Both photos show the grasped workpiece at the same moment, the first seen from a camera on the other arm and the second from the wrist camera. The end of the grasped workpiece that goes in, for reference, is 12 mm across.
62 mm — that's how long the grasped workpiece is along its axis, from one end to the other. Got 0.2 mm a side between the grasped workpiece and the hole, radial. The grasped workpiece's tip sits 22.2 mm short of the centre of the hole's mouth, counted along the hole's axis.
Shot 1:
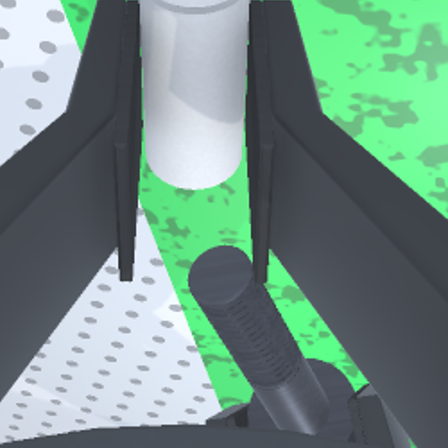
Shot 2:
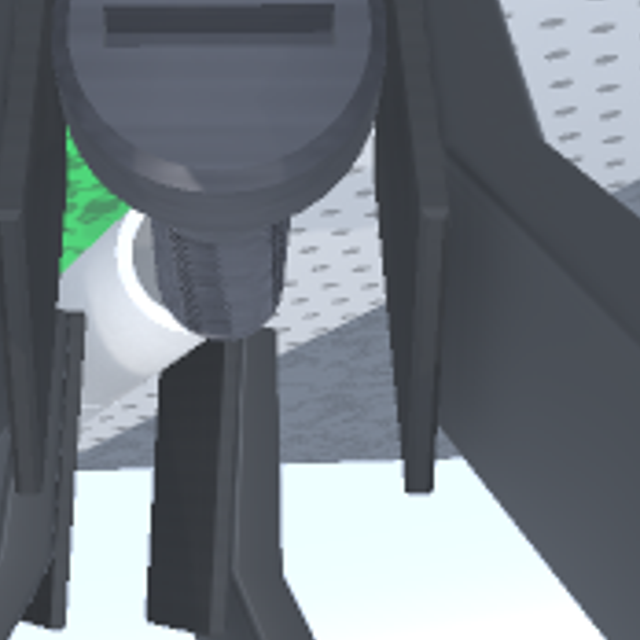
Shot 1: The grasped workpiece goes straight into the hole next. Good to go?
No. Swing the grasped workpiece's rear end 20° to the left, pivoting on its tip. Shift the grasped workpiece 4.5 mm to the left and 8.3 mm further from the camera. Then slide it straight in.
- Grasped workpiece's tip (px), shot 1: (218, 273)
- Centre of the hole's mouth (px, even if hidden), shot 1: (193, 151)
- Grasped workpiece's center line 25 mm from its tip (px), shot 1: (261, 344)
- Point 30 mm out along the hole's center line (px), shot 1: (193, 257)
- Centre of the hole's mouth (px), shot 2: (188, 258)
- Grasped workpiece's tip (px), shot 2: (221, 279)
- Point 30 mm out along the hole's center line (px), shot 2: (293, 173)
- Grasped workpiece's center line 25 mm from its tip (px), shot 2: (220, 196)
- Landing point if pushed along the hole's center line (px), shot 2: (148, 334)
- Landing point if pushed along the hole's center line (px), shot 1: (221, 192)
